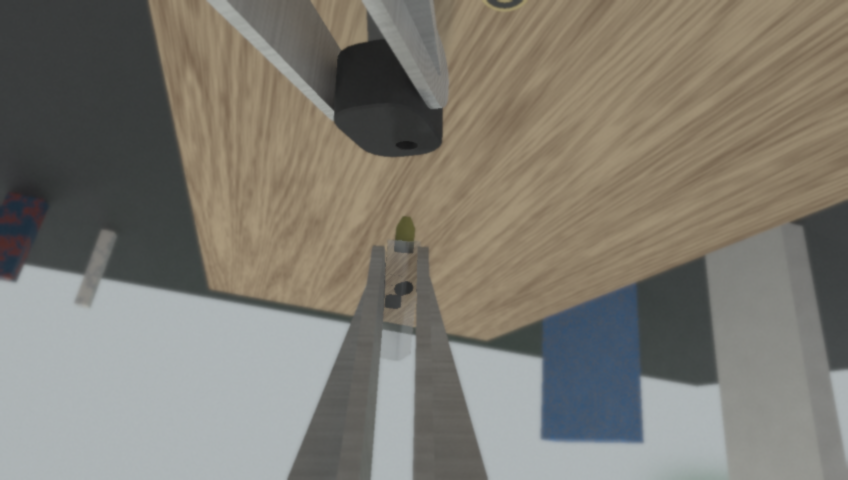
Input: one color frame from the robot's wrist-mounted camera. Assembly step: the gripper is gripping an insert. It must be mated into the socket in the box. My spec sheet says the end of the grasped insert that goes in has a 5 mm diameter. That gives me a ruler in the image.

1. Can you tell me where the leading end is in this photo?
(406, 216)
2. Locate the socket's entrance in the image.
(407, 145)
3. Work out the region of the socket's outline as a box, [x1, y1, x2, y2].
[395, 141, 418, 150]
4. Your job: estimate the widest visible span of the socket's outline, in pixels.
22
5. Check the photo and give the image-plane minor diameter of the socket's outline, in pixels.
9
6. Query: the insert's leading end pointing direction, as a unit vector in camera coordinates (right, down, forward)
[0.09, -1.00, -0.04]
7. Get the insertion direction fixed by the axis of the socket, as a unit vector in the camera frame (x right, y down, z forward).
[0.02, -0.98, 0.22]
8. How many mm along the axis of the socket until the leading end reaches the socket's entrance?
17.5 mm
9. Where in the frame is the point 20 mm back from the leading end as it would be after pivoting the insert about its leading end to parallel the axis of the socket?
(404, 295)
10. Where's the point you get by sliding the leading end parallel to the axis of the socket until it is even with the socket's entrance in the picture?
(408, 151)
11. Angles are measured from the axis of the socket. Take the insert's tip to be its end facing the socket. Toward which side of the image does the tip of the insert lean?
Right
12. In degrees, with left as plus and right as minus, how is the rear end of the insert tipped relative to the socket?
+3°
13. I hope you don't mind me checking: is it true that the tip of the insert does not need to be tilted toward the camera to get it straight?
Yes
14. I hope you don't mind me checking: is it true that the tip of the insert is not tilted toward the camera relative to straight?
No
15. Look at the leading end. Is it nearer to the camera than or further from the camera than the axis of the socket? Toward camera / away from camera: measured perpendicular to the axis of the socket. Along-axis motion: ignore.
further
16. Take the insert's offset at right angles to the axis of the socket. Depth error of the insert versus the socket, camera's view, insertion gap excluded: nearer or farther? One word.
farther
